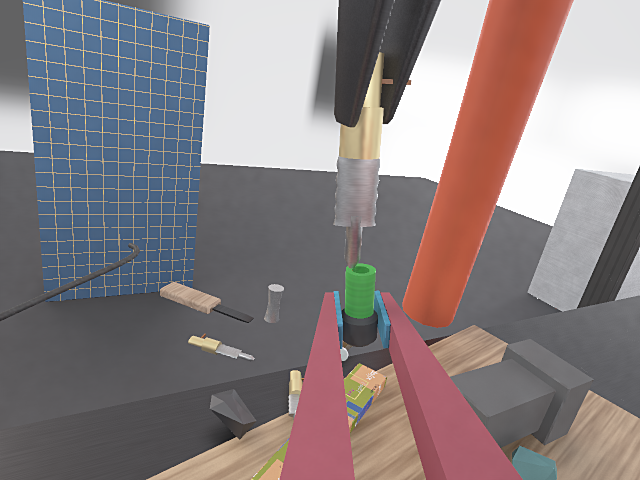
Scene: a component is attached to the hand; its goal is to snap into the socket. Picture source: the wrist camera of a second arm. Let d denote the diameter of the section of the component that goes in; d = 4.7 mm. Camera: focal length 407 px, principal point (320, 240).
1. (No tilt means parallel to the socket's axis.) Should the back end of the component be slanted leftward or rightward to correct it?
It should be slanted leftward.
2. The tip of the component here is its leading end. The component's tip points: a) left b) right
a
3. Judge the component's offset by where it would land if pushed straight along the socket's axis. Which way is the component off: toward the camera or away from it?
Toward the camera, 1.2 mm.
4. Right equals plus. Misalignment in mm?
-2.7 mm
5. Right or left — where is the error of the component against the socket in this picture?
Left
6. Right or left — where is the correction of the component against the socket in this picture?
Right
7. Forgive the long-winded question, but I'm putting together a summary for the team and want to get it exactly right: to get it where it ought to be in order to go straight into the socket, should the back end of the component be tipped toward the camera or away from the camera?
Toward
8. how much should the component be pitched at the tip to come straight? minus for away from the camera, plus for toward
-2°
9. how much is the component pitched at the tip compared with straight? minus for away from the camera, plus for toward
+2°
